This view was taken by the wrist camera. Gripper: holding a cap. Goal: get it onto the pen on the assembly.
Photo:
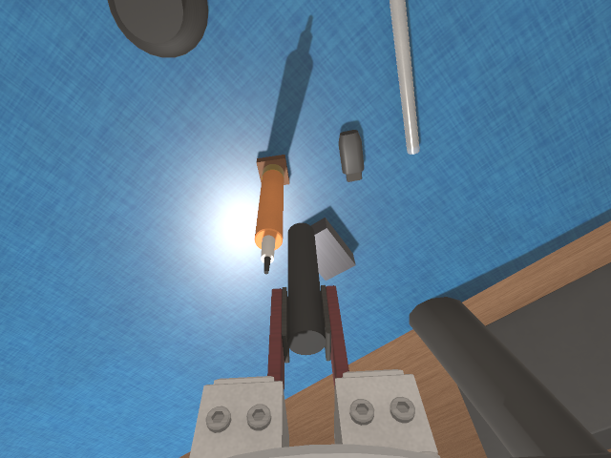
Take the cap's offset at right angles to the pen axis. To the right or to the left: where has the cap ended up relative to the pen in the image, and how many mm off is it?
To the right, 14.0 mm
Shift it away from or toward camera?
Away
